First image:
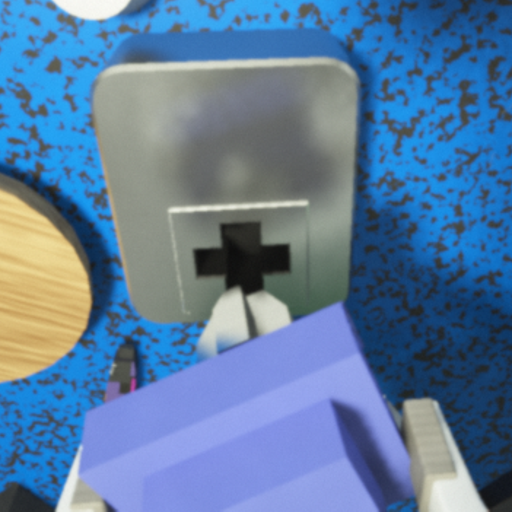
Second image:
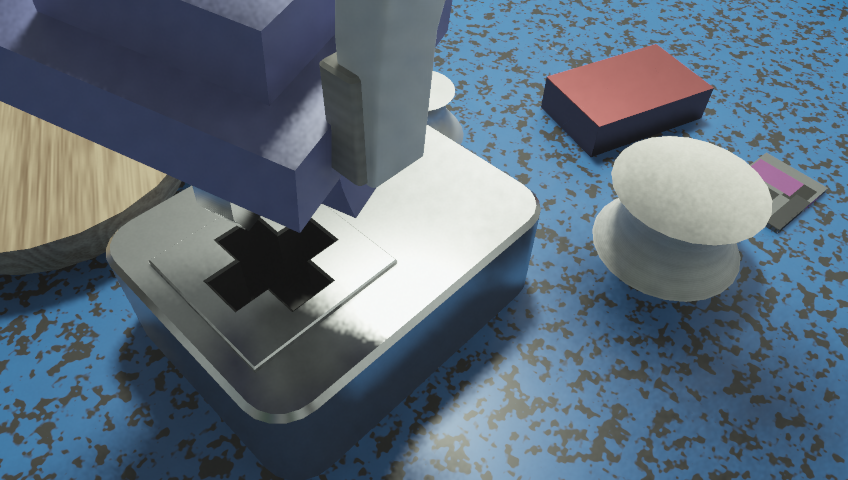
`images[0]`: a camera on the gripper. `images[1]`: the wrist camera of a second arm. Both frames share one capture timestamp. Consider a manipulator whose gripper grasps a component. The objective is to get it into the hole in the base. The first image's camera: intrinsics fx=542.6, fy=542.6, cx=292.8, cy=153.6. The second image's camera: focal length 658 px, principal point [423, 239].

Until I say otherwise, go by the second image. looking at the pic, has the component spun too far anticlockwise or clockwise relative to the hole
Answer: anticlockwise
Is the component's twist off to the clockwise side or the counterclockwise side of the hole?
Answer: counterclockwise
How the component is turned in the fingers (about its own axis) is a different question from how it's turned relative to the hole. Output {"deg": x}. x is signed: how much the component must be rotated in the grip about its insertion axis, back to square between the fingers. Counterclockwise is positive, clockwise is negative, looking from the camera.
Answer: {"deg": -20}
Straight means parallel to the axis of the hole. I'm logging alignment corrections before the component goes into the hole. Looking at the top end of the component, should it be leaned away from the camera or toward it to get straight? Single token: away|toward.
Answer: away
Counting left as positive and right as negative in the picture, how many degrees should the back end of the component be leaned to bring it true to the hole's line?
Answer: 3°
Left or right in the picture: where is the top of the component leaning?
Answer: Right
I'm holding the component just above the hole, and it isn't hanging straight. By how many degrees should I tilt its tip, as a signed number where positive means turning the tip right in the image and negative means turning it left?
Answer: 3°
